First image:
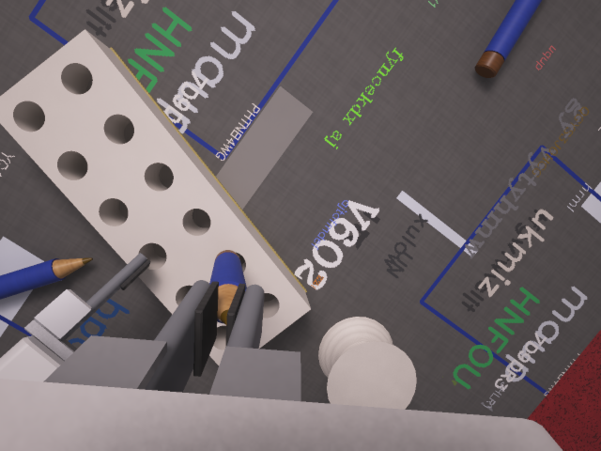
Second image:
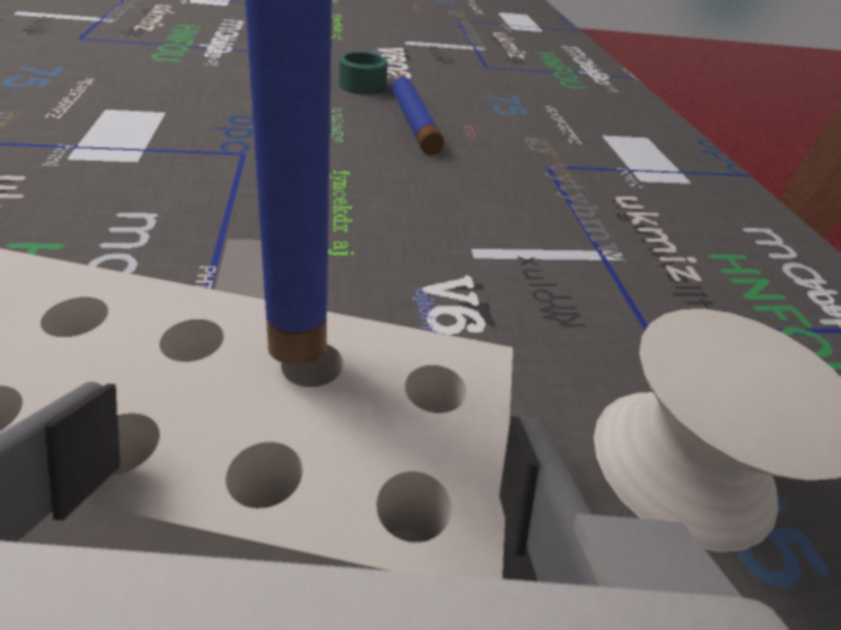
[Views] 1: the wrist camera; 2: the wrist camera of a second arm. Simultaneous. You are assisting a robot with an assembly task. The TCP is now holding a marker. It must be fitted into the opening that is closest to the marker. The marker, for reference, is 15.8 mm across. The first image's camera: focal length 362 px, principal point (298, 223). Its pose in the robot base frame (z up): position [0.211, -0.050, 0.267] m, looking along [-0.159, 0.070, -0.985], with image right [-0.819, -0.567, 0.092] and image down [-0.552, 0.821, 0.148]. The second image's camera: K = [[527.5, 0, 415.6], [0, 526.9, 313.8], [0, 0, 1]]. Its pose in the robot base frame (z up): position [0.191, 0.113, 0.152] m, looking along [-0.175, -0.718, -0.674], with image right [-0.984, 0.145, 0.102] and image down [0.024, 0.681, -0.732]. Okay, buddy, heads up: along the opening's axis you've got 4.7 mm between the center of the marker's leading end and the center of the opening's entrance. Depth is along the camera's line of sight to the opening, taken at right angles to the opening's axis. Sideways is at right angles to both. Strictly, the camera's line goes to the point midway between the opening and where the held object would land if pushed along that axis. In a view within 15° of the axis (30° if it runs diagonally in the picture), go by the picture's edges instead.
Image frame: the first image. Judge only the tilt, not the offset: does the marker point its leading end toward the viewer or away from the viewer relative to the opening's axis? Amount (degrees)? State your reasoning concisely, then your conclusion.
If it were straight, the marker would be seen about 16° from end-on
It's seen about 9° from end-on
Its tail end leans 16 - 9 = 7° toward the viewer, so its leading end points away from the viewer
=> 7° away
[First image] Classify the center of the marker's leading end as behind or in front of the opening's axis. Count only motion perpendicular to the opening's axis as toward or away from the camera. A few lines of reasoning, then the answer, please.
The first image: leading end at (227, 262), opening at (232, 265)
The second image: leading end at (297, 349), opening at (312, 363)
Let g be the gap along the axis, d the offset away from the first image's camera, and s the offset to the right in the first image
s ≈ -3.4 mm
In the first image it looks -0.7 mm out along the axis: 0.27 g + 0.96 d + 0.03 s = -0.7
In the second image it looks 4.1 mm out along the axis: 0.67 g - 0.73 d + 0.16 s = 4.1
Solving: g = 4.8 mm, d = -2.0 mm
=> In front
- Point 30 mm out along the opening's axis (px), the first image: (227, 279)
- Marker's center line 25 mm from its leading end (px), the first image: (227, 269)
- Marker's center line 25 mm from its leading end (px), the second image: (295, 270)
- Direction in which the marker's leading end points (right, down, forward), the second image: [-0.11, 0.82, 0.56]
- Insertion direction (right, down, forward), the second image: [-0.10, 0.73, 0.67]
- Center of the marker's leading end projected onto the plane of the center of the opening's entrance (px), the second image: (298, 361)
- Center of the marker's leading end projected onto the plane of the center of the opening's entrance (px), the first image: (228, 260)
